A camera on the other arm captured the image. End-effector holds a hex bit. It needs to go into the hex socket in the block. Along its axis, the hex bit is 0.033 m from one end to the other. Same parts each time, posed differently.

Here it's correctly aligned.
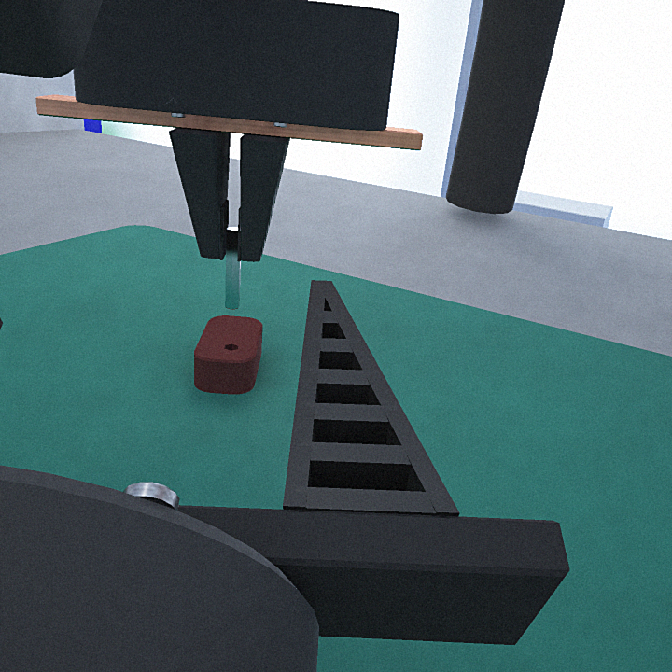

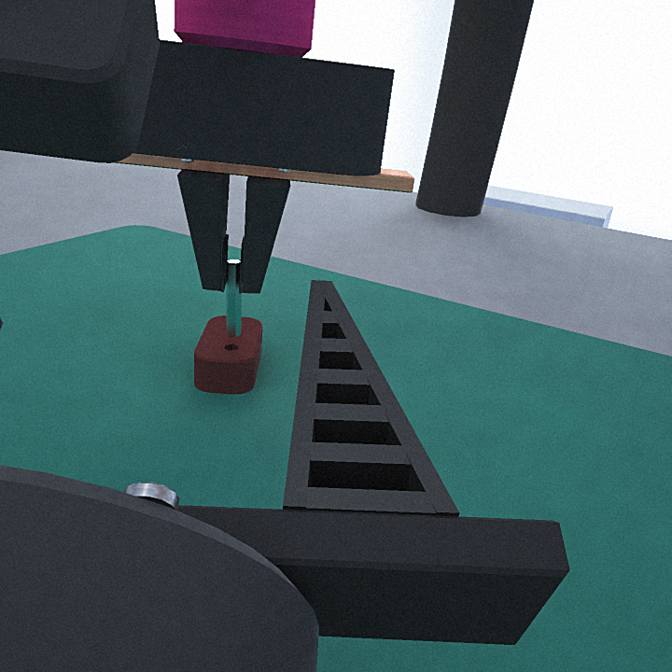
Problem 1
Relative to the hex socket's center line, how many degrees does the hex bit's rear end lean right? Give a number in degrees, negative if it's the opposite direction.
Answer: -1.4

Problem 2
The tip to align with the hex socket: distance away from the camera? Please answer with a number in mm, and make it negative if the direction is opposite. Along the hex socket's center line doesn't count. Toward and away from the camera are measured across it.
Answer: -6.4
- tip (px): (233, 334)
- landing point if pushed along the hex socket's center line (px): (233, 340)
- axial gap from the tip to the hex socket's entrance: 2.9 mm

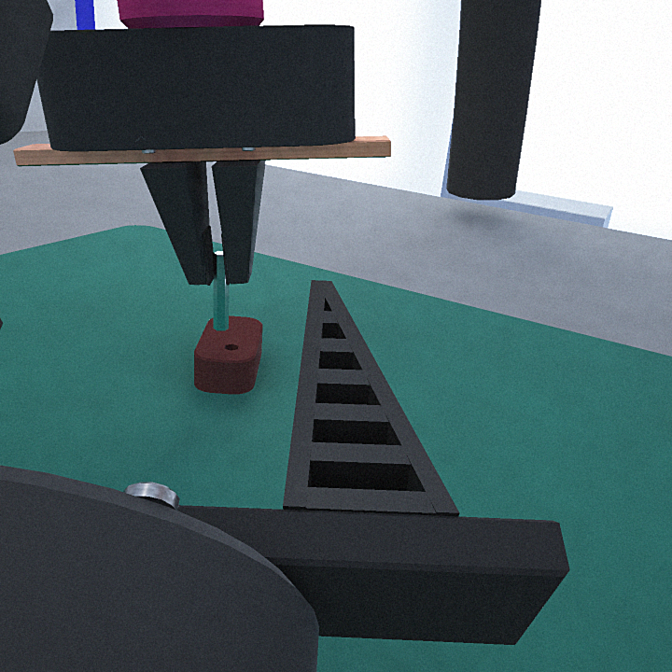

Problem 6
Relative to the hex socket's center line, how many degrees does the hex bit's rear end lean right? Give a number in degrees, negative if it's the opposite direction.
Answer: -0.8

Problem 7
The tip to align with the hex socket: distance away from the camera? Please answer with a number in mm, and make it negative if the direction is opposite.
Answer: -1.0
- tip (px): (221, 329)
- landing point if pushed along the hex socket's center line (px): (220, 346)
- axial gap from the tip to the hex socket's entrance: 7.9 mm

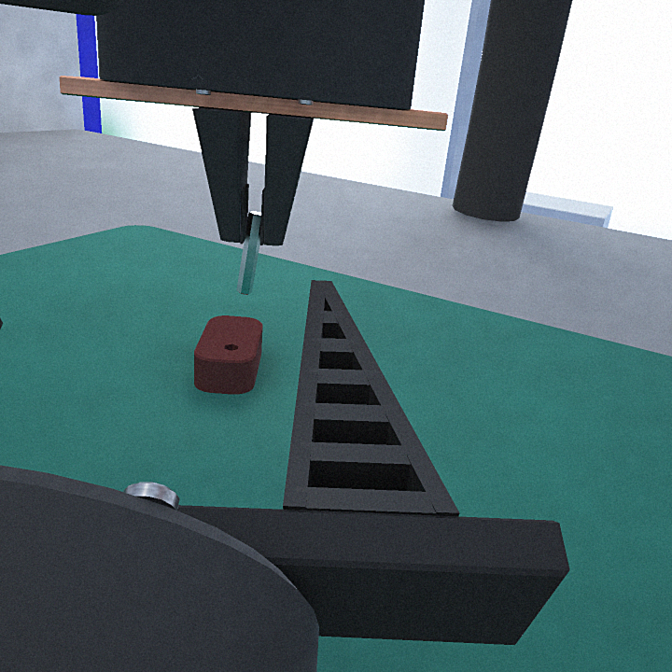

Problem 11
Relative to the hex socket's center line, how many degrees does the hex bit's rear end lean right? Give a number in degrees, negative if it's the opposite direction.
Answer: 6.9

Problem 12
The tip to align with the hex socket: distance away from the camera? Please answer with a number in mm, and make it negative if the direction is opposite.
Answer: 1.2
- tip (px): (244, 292)
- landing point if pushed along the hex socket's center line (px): (242, 348)
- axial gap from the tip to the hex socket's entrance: 25.6 mm

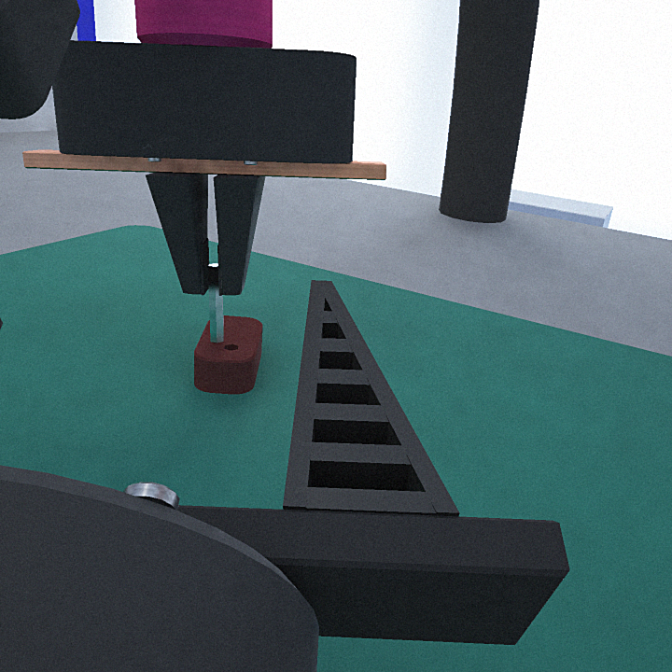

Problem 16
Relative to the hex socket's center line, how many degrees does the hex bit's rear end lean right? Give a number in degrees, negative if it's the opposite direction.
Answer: -2.4

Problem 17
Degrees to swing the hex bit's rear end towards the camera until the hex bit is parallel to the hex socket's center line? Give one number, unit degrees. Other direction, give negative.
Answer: 5.3

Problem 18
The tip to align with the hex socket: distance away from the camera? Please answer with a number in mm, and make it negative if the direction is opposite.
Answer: -2.5
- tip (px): (217, 341)
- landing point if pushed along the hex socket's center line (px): (217, 344)
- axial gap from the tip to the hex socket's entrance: 1.6 mm

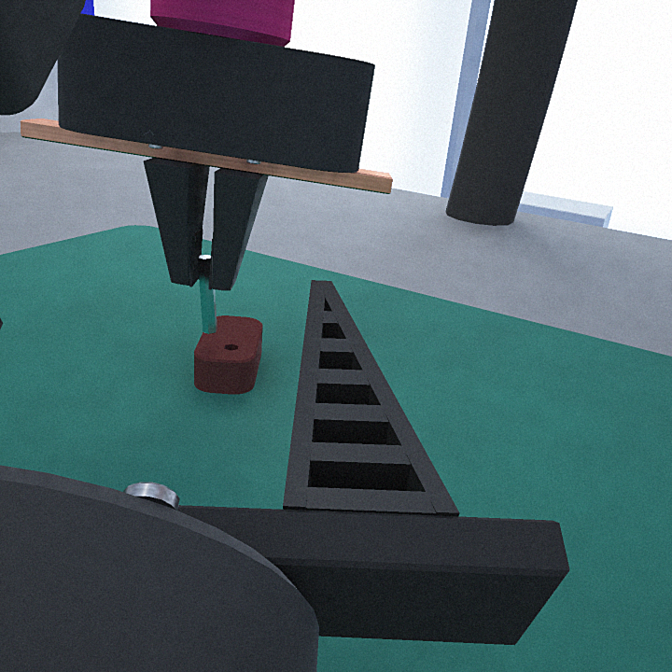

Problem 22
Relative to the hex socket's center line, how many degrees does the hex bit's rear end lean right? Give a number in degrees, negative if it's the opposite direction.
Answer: -3.7

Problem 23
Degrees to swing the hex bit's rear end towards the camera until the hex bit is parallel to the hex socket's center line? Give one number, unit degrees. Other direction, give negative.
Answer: -1.5

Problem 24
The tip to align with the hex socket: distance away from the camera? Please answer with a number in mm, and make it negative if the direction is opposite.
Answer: -2.8
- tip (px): (210, 331)
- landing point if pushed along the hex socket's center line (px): (210, 344)
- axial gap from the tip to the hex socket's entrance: 5.9 mm

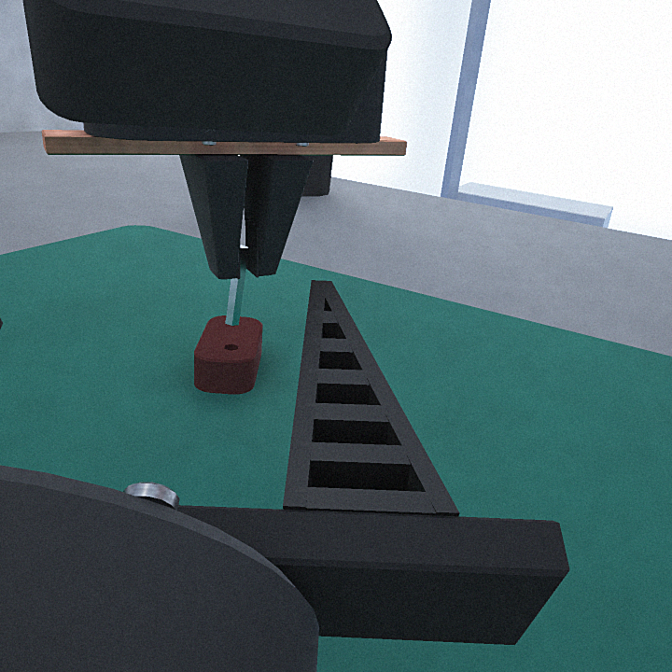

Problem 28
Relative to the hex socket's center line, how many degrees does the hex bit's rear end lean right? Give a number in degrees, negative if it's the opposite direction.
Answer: 5.7

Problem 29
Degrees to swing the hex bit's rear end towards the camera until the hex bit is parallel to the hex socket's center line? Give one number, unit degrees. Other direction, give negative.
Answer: 3.9

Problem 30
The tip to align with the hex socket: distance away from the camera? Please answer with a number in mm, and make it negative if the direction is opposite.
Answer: 0.1
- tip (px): (231, 323)
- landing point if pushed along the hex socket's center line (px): (231, 347)
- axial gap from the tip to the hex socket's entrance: 10.9 mm

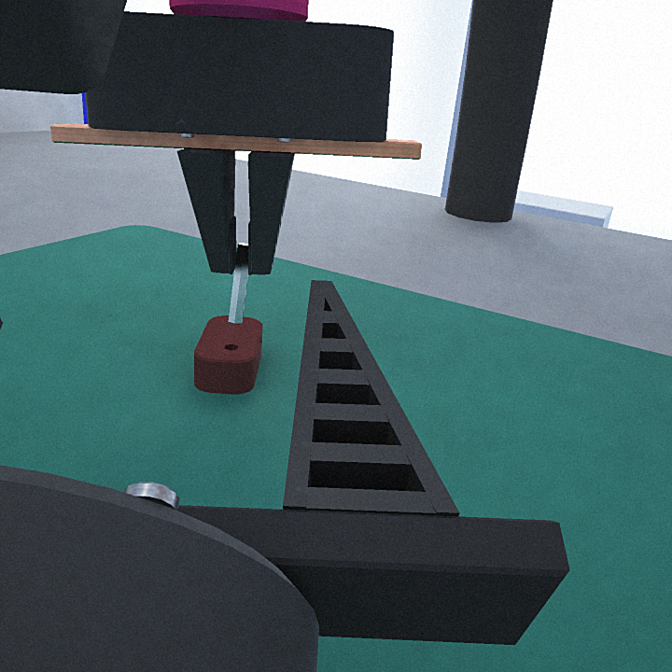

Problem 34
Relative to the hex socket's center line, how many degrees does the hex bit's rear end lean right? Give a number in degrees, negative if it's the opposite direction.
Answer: 5.4

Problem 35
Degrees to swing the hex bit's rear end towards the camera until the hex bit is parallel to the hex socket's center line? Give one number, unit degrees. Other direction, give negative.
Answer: 8.1

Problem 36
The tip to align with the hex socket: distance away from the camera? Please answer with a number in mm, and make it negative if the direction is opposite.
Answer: -0.8
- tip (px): (235, 322)
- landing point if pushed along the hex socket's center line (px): (234, 346)
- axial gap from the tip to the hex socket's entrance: 11.2 mm
